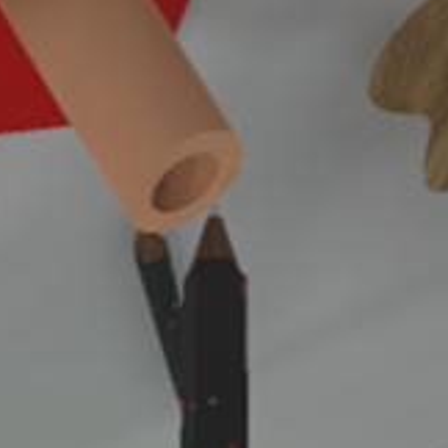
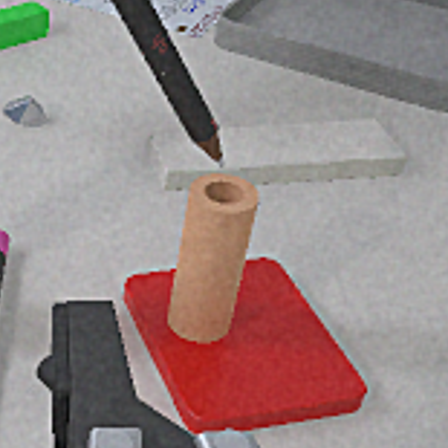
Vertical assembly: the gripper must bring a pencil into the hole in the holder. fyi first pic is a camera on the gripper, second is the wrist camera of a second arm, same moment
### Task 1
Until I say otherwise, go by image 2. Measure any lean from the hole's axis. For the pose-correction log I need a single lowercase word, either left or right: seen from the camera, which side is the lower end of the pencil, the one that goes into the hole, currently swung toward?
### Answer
right

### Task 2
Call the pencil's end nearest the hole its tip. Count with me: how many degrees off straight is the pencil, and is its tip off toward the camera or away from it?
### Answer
16.6 degrees, away from the camera.

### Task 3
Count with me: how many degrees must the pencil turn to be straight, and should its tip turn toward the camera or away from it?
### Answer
16.6 degrees, toward the camera.

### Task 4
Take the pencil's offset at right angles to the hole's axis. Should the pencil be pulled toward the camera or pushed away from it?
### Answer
pulled

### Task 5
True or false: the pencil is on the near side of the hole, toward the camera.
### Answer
False

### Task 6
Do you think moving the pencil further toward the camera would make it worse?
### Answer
No

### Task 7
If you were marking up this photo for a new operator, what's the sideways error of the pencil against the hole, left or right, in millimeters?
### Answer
Left, 2.2 mm

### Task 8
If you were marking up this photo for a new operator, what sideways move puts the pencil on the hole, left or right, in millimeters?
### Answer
Right, 2.2 mm
